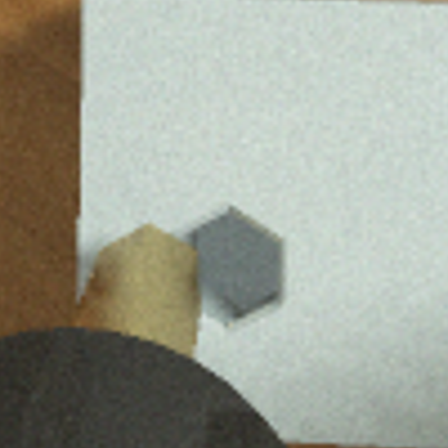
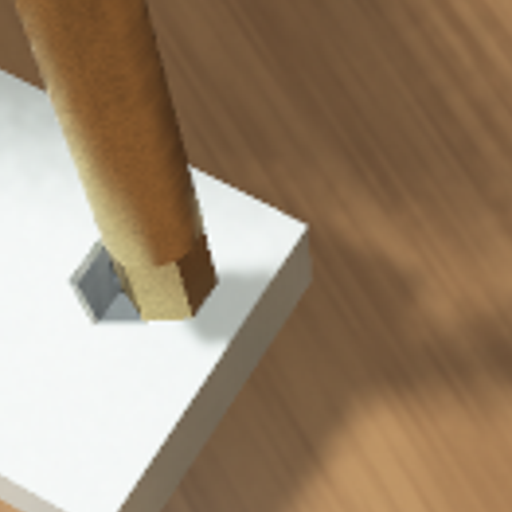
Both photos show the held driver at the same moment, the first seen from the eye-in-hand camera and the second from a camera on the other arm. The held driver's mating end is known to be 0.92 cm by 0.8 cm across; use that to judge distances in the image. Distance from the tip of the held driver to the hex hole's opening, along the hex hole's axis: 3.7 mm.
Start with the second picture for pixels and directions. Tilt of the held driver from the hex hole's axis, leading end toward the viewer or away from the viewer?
toward

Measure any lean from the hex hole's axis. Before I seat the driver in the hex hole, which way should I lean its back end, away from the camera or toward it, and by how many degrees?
Toward the camera, by 8 degrees.

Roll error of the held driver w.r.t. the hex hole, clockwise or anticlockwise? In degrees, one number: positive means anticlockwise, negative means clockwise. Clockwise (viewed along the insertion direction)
2

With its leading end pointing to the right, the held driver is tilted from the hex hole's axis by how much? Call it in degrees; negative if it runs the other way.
1

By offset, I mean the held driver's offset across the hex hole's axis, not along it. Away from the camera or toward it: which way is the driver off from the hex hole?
toward

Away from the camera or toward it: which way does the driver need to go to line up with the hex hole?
away

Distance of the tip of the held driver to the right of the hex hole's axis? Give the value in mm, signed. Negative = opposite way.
4.0

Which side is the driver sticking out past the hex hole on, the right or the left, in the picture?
right
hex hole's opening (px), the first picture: [225, 270]
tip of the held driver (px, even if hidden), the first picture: [149, 276]
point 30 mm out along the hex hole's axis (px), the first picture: [163, 326]
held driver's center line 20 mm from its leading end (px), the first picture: [133, 336]
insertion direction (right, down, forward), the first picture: [0.12, -0.16, 0.98]
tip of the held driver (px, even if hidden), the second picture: [171, 287]
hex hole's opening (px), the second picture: [124, 280]
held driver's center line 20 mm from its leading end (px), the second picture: [129, 154]
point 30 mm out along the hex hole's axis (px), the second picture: [70, 112]
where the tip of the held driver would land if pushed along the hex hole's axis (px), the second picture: [175, 304]
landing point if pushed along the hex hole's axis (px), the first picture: [157, 270]
